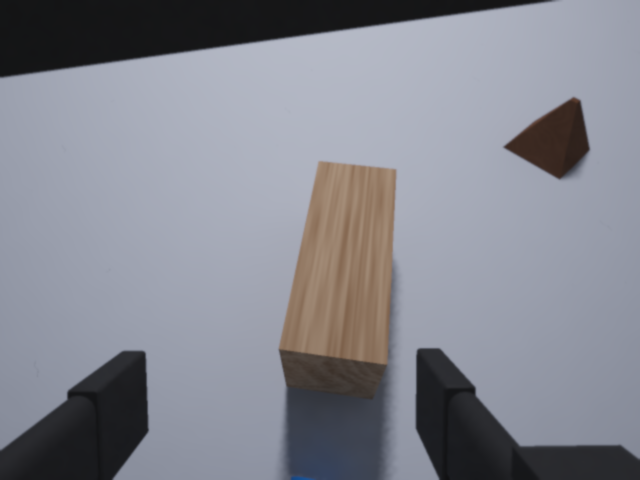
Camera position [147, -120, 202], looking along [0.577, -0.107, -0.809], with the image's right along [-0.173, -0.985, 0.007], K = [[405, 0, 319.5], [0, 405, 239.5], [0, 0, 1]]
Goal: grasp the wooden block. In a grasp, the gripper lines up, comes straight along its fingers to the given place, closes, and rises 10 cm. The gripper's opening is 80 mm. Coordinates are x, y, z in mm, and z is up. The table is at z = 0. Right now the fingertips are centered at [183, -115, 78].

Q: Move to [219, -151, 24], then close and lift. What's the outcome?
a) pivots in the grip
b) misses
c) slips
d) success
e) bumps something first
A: d
